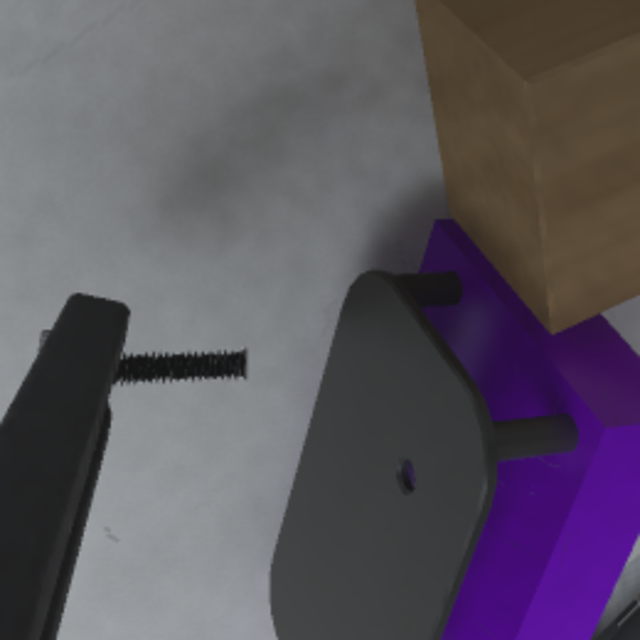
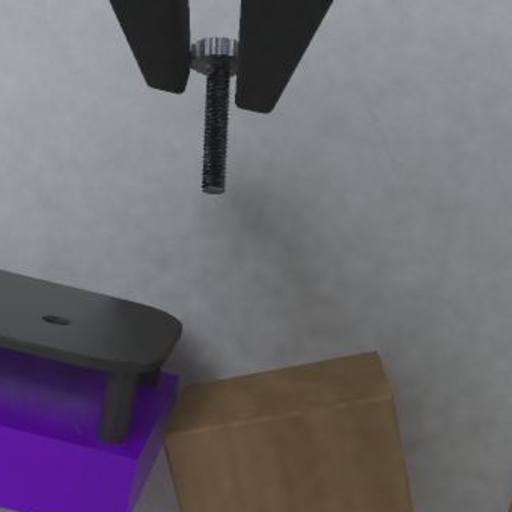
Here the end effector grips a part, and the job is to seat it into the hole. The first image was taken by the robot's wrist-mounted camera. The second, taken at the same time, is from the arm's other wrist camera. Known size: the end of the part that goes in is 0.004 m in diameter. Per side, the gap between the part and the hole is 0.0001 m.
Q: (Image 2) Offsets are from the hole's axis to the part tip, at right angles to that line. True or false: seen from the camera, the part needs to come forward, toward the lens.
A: False
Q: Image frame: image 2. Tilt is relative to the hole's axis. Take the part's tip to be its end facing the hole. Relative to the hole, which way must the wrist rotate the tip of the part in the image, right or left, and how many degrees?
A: Left, 8 degrees
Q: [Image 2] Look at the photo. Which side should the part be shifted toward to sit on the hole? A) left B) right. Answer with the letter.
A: A
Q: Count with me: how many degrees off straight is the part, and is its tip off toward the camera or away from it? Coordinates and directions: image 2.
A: 19 degrees, toward the camera.
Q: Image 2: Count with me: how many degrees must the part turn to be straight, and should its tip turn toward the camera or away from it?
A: 19 degrees, away from the camera.
